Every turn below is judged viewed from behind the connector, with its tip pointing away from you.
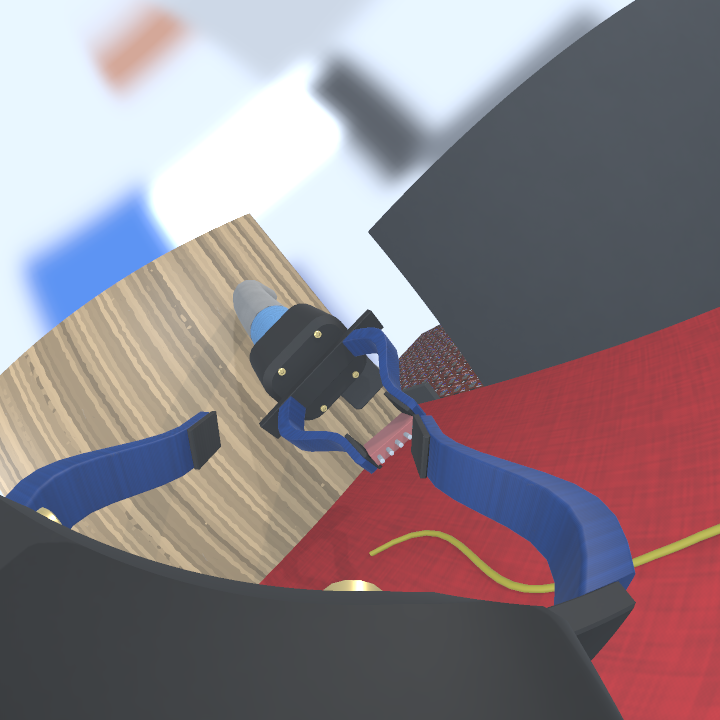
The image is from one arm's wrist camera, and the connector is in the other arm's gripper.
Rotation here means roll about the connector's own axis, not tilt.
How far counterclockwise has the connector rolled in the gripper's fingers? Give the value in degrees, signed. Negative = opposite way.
7
